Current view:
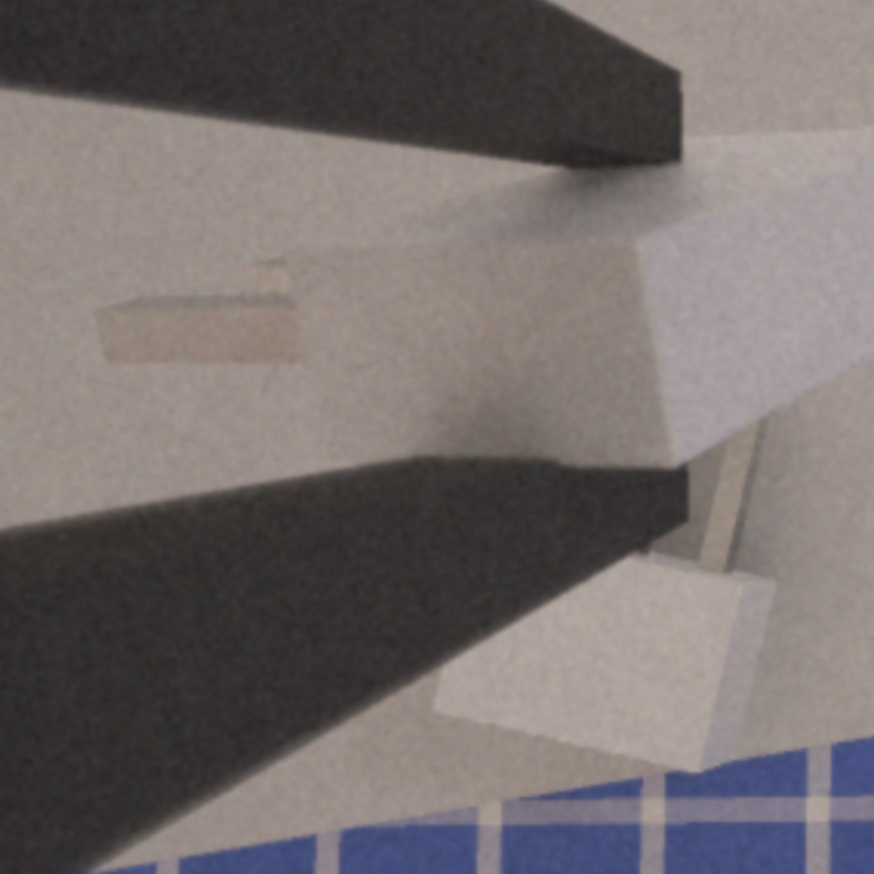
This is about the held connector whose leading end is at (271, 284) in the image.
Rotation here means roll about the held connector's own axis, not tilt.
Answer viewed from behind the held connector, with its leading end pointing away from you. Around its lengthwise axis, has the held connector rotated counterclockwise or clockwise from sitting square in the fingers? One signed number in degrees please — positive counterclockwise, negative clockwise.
14
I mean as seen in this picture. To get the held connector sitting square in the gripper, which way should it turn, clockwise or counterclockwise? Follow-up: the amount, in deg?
14° clockwise
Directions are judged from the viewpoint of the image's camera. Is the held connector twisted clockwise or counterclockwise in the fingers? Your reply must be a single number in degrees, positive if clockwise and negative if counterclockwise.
-14
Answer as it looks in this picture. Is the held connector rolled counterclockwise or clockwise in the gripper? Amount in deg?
14° counterclockwise
